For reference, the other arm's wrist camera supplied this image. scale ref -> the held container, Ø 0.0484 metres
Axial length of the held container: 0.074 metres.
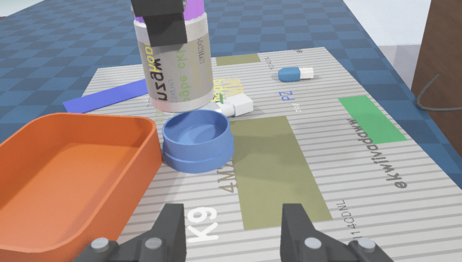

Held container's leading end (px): [182, 98]
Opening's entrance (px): [195, 125]
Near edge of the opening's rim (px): [198, 143]
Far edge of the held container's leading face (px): [181, 86]
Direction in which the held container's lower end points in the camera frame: [0.06, 0.84, 0.54]
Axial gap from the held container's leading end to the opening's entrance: 22.4 mm
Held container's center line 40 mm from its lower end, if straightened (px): [175, 47]
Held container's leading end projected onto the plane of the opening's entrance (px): [186, 124]
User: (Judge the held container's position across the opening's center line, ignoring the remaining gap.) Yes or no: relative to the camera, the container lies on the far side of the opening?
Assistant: Yes
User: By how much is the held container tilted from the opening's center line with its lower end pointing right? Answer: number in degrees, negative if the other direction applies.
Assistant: 0.0
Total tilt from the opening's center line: 0.3 degrees
